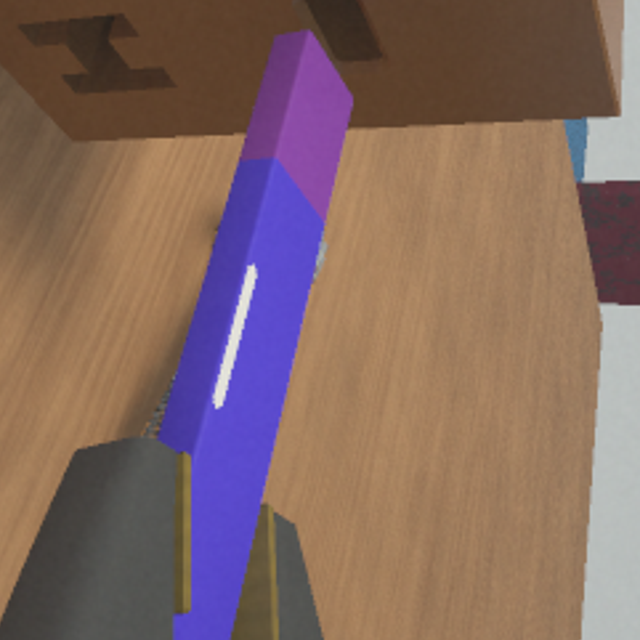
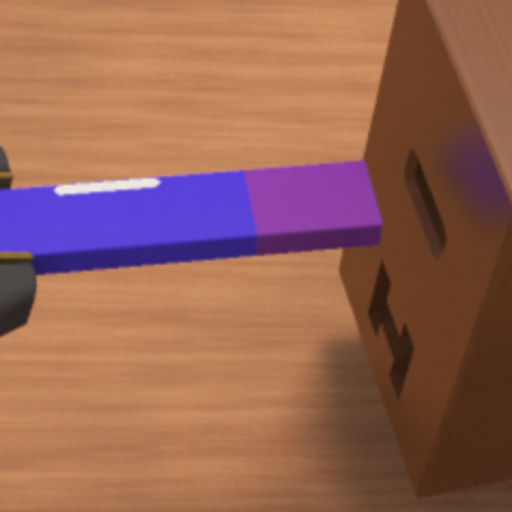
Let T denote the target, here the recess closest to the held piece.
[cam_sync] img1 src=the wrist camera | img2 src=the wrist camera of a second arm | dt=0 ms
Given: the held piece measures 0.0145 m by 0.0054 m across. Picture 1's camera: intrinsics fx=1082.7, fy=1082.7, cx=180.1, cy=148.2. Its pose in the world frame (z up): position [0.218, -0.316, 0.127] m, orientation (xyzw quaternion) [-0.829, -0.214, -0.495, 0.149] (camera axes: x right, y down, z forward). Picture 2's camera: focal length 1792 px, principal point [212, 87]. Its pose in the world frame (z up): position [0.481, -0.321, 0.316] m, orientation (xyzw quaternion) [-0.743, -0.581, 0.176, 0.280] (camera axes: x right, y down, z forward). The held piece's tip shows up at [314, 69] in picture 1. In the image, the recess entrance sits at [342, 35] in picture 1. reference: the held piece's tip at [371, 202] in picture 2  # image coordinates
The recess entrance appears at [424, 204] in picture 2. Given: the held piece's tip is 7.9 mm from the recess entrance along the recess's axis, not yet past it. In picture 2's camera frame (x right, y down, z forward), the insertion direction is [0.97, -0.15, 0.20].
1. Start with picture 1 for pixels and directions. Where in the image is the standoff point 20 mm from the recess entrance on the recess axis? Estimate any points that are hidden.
[320, 159]

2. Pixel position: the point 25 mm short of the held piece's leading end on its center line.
[274, 225]

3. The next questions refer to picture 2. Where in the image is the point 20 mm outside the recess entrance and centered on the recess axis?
[307, 225]

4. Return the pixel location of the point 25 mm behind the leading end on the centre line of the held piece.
[221, 215]

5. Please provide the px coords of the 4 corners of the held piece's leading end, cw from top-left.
[364, 158], [382, 224], [379, 246], [360, 180]

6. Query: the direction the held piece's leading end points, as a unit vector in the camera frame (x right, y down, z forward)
[0.99, -0.07, 0.13]

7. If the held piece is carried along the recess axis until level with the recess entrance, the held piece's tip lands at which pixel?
[417, 194]

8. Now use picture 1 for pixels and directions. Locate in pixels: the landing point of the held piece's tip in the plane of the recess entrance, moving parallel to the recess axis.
[324, 21]

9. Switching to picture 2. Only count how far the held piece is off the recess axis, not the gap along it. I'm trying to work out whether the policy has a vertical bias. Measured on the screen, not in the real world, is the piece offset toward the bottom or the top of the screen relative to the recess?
Top

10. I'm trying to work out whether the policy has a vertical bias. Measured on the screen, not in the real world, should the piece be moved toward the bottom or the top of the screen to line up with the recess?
Bottom

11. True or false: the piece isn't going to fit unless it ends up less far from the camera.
True

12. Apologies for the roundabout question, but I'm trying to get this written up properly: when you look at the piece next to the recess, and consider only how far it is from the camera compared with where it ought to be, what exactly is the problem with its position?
It's too far from the camera

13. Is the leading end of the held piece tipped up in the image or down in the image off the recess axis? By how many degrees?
5 degrees down

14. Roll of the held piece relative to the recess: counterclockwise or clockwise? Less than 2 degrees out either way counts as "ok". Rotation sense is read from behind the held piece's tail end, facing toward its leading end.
Counterclockwise

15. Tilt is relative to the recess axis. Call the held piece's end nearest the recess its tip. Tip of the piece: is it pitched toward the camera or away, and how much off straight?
Toward, 4°

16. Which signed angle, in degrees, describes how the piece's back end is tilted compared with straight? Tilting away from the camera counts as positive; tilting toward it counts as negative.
+4°

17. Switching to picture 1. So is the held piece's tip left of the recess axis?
Yes

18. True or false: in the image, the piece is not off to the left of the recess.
False
